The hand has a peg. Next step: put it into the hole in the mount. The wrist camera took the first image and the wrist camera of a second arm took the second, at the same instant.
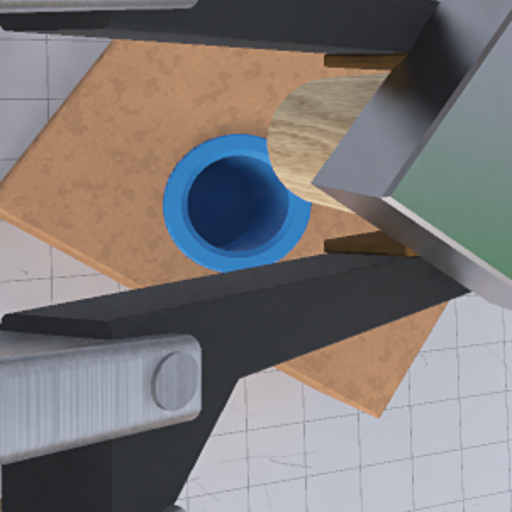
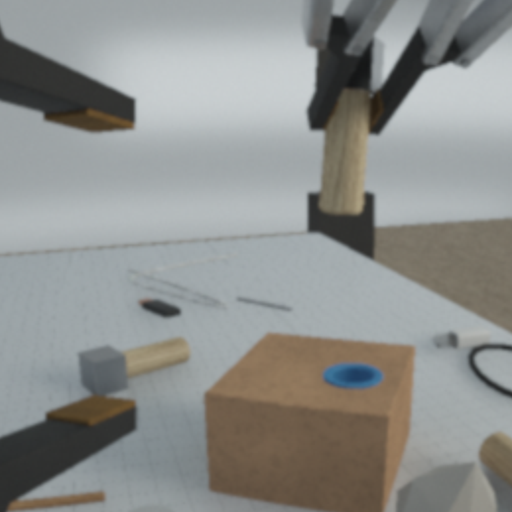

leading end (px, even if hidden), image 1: [331, 141]
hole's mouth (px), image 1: [240, 203]
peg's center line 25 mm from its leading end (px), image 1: [383, 145]
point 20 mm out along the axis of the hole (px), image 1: [261, 202]
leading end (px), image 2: [340, 212]
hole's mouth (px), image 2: [352, 373]
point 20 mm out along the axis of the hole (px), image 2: [353, 335]
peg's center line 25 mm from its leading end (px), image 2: [344, 156]
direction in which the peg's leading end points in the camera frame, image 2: [-0.06, 0.98, 0.18]
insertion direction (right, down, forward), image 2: [0.02, 0.98, 0.21]
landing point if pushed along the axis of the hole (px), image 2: [338, 378]
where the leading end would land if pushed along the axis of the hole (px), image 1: [226, 162]
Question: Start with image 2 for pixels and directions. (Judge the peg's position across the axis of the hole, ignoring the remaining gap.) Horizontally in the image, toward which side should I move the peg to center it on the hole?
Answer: The right.
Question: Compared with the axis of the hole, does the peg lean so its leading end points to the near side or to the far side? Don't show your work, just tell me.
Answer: near side
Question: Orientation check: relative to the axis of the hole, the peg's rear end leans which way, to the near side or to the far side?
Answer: far side
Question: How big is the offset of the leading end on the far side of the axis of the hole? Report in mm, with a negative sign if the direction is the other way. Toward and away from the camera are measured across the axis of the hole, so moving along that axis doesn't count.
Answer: -5.7
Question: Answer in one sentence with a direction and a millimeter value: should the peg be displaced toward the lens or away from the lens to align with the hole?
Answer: It should be displaced 5.7 mm away from the lens.
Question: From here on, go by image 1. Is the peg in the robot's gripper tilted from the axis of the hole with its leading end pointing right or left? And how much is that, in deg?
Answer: left, 1°
